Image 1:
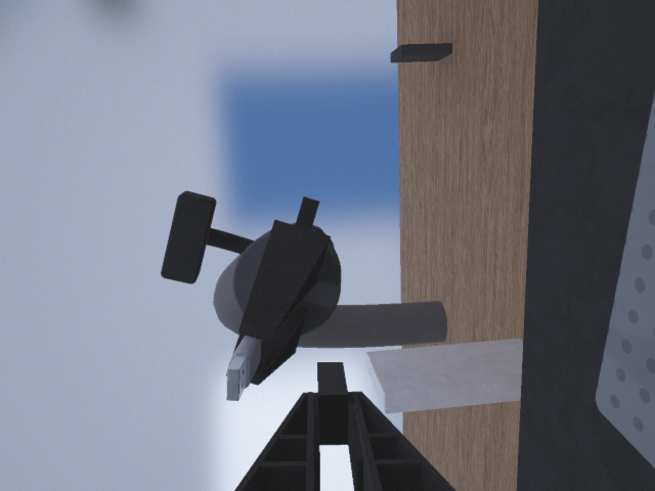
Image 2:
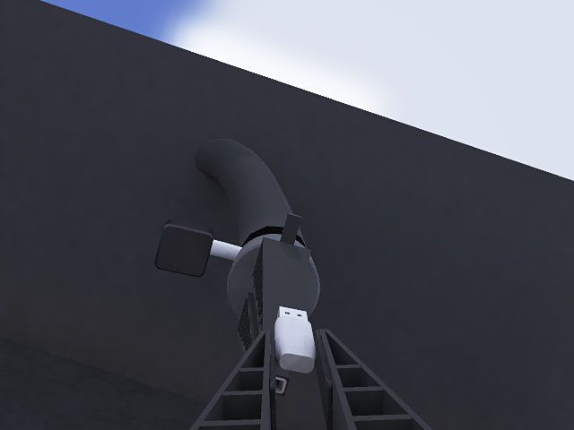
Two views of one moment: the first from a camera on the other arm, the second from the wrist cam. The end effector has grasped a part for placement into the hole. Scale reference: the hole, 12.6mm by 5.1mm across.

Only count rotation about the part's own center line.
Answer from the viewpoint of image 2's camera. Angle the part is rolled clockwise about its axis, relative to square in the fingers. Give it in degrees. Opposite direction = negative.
13.4
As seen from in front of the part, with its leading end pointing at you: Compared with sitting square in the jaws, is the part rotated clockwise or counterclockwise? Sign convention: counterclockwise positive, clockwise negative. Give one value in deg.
13.4
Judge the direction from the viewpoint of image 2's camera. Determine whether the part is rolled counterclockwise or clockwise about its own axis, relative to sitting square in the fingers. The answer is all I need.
clockwise
